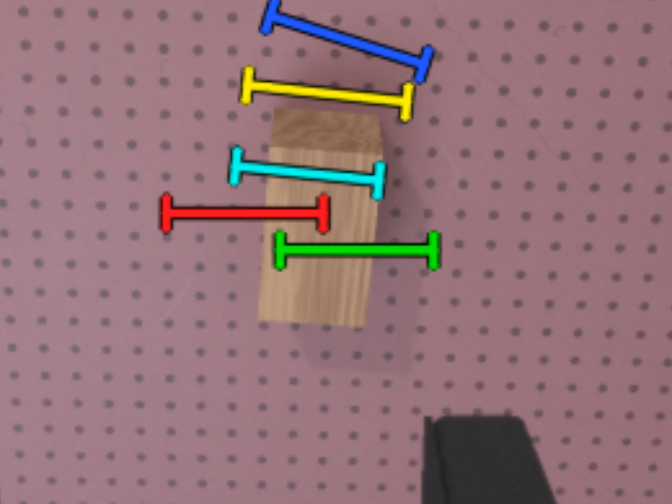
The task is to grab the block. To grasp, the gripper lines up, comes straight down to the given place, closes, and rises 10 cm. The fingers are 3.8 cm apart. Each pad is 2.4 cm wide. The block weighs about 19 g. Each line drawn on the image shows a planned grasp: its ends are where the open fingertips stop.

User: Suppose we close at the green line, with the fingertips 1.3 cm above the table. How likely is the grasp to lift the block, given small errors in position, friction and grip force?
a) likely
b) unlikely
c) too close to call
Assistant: b
